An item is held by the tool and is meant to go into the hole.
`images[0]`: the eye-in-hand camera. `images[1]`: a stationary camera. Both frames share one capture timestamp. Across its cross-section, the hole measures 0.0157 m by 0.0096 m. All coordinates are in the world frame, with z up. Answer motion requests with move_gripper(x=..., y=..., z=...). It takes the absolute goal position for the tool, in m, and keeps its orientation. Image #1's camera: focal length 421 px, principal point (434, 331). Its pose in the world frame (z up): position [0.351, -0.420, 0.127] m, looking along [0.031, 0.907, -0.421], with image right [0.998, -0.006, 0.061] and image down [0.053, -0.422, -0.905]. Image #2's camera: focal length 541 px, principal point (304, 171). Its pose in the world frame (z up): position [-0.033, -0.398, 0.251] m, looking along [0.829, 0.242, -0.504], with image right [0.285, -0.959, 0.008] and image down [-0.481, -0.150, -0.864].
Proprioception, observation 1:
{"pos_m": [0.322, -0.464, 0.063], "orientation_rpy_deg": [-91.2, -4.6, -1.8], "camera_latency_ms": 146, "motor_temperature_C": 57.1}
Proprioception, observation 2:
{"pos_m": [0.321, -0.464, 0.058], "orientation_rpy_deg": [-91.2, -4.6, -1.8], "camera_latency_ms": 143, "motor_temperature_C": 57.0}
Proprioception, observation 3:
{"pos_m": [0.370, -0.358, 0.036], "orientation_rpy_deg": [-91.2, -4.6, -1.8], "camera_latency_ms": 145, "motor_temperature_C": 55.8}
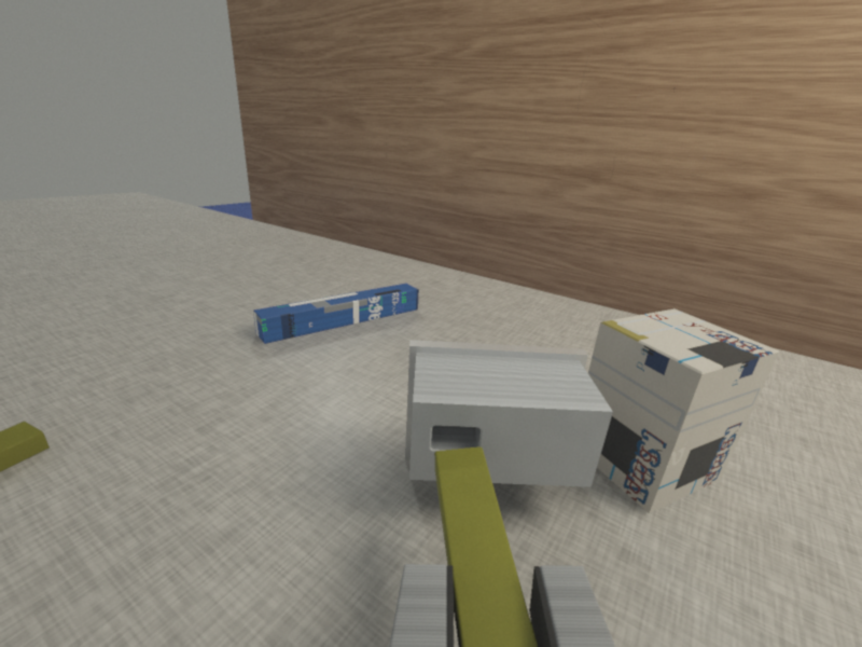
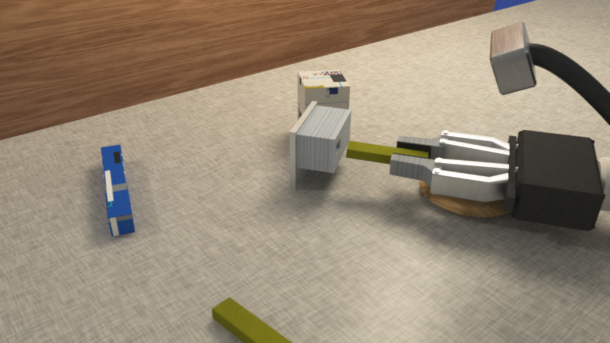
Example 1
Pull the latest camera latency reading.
145 ms

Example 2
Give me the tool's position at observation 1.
[0.322, -0.464, 0.063]

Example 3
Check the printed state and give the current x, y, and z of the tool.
[0.370, -0.358, 0.036]
